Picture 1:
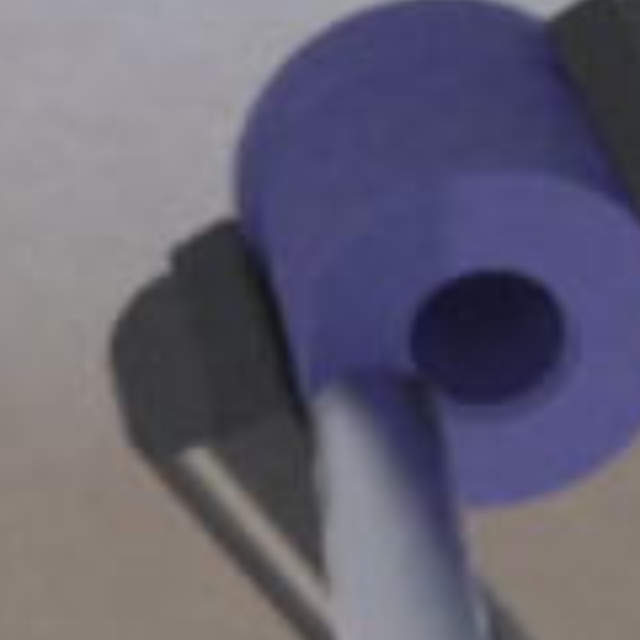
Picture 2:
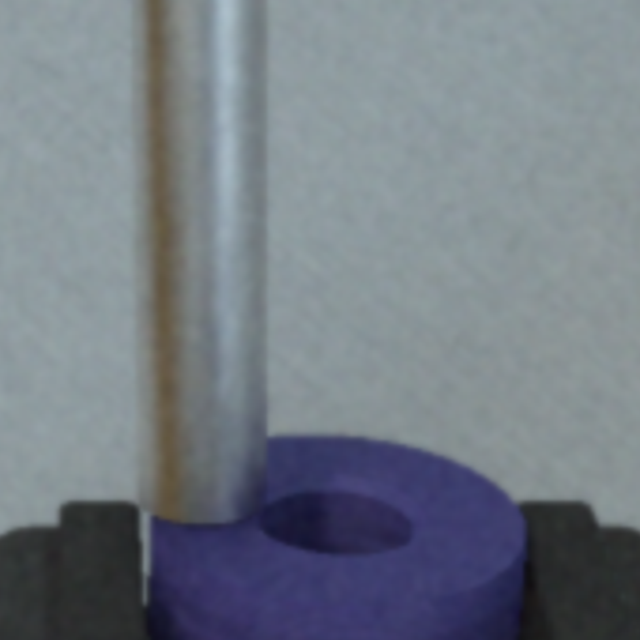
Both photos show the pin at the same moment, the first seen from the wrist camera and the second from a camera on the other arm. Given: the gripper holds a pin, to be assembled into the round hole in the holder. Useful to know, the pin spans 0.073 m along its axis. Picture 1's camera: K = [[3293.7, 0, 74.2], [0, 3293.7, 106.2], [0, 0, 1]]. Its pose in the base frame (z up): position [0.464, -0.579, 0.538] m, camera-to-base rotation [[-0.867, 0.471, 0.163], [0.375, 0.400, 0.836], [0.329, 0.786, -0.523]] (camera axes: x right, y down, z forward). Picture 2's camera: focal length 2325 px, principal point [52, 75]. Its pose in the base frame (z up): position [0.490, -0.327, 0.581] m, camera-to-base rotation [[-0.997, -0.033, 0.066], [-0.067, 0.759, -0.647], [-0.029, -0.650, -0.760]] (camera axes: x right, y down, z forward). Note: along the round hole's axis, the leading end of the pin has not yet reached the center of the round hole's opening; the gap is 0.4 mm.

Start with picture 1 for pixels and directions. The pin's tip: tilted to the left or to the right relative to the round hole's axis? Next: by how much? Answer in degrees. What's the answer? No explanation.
3° right
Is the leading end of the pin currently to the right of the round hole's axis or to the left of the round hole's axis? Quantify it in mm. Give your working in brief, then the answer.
Tip at [373, 420], round hole at [490, 344]
Gap along the axis ≈ 0.4 mm
Pushed straight in, it lands at [372, 417]
Its miss has a component of 133.9 px to the left
Scale that way ≈ 16.88 px/mm
Offset = 133.9 / 16.88 = 7.9 mm
Answer: 7.9 mm left
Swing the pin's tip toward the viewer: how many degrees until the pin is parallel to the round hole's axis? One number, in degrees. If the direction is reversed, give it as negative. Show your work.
If it were straight, the pin would be seen about 33° from end-on
It's seen about 30° from end-on
Its back end leans 33 - 30 = 3° toward the viewer, so its tip points away from the viewer
Answer: 3
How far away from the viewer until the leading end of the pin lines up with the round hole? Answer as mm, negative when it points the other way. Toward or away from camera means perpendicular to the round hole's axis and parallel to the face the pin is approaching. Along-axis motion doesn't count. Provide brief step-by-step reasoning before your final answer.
Picture 1: tip at [373, 420], round hole at [490, 344]
Picture 2: tip at [202, 506], round hole at [336, 512]
Let g be the gap along the axis, d the offset away from picture 1's camera, and s the offset to the right in picture 1
s ≈ -7.9 mm
In picture 1 it looks 2.0 mm out along the axis: 0.53 g + 0.85 d + 0.03 s = 2.0
In picture 2 it looks -0.2 mm out along the axis: 0.9 g - 0.44 d - 0.06 s = -0.2
Solving: g = 0.4 mm, d = 2.4 mm
Answer: -2.4
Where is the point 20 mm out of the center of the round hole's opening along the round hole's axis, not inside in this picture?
[557, 530]
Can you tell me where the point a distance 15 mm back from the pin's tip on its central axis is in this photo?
[397, 553]
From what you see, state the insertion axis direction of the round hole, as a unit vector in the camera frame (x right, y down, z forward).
[-0.07, -0.43, 0.90]
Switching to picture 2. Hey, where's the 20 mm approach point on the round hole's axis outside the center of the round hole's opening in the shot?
[352, 205]
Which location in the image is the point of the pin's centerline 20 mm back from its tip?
[200, 191]
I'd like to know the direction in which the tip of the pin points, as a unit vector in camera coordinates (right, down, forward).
[0.02, 0.98, 0.21]
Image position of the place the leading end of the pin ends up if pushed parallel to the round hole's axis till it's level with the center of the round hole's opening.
[201, 512]
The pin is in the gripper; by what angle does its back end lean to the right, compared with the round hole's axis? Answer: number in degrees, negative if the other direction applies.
-2
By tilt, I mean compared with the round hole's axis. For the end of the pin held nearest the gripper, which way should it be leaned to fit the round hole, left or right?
right
